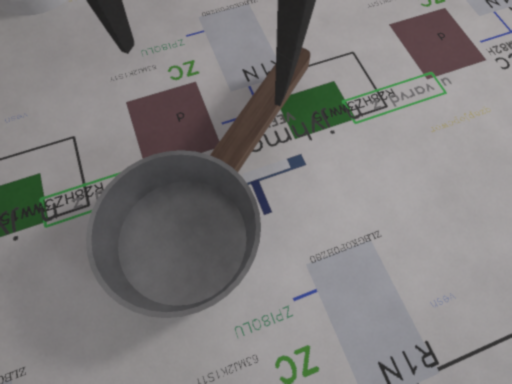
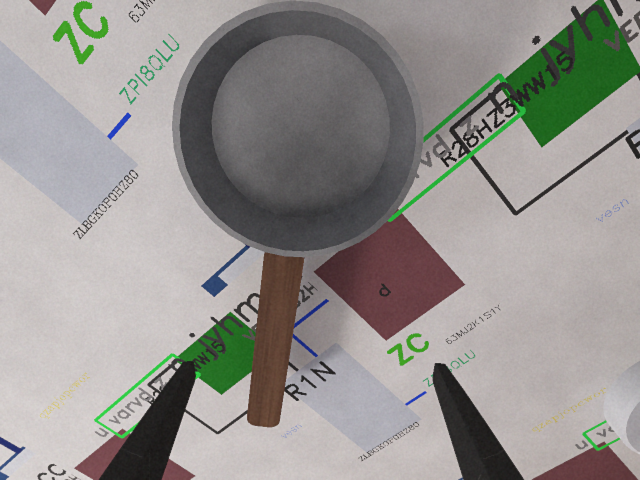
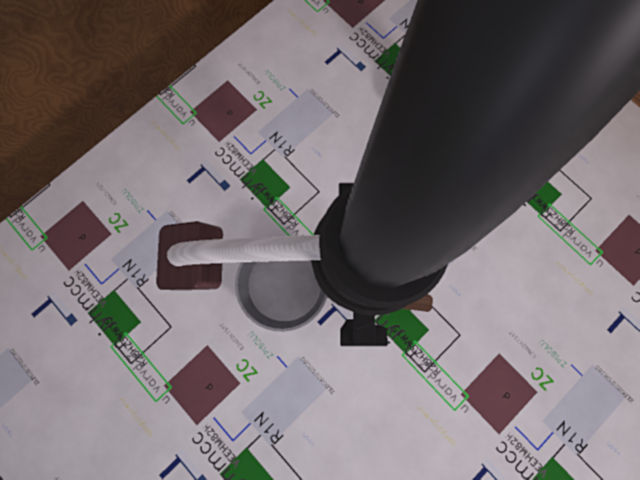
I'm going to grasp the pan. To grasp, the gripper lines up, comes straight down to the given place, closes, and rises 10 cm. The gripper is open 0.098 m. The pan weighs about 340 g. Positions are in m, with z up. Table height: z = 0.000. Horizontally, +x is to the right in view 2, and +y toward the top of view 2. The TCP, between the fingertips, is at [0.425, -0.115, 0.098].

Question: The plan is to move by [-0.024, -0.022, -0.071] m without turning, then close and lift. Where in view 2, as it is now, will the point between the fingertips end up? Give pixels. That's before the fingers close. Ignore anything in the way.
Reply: [275, 315]

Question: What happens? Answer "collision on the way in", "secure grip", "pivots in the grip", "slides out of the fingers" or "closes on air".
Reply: pivots in the grip

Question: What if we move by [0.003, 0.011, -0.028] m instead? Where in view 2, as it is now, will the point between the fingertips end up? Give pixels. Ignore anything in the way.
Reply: [321, 310]

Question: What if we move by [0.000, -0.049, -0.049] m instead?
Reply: [315, 377]

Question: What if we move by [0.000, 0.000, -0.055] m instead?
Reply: [315, 298]

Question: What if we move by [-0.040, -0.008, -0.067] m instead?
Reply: [245, 299]
